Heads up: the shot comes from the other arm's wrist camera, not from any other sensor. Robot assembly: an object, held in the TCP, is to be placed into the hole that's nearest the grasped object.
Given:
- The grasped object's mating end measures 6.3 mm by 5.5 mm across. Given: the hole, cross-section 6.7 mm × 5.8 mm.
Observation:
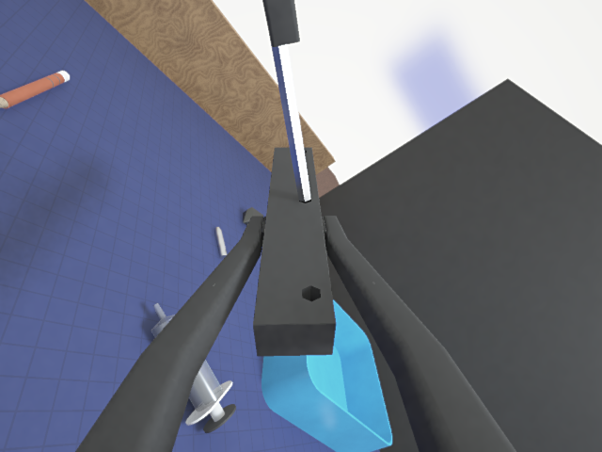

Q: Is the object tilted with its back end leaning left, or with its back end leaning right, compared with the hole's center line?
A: left

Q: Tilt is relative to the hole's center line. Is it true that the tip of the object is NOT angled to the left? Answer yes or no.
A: yes

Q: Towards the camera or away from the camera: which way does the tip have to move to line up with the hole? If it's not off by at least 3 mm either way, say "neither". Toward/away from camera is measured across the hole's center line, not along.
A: neither

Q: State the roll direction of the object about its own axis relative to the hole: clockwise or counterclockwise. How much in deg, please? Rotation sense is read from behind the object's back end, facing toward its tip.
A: Unclear from this view: probably between 18 degrees clockwise and 15 degrees counterclockwise. A closer look or another angle would help.

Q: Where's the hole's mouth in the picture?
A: (305, 199)

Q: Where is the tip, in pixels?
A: (305, 198)

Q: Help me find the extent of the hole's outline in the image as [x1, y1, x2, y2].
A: [298, 196, 311, 203]

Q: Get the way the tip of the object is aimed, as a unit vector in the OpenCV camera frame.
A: [0.15, 0.79, 0.59]

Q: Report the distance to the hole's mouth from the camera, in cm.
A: 14.3 cm

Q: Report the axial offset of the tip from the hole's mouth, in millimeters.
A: 0.5 mm

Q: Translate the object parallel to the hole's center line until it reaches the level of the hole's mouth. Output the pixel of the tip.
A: (305, 199)

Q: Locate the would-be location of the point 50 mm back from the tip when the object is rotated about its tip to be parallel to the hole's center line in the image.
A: (307, 81)
